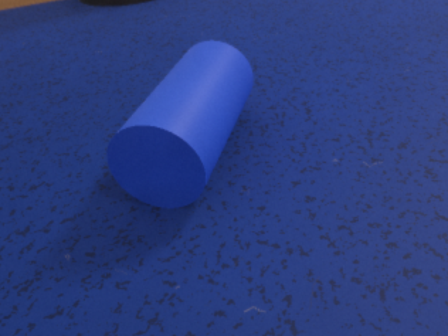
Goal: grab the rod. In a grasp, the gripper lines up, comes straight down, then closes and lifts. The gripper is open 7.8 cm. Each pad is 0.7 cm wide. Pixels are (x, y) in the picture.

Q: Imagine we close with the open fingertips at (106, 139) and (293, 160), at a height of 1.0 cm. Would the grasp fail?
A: No.
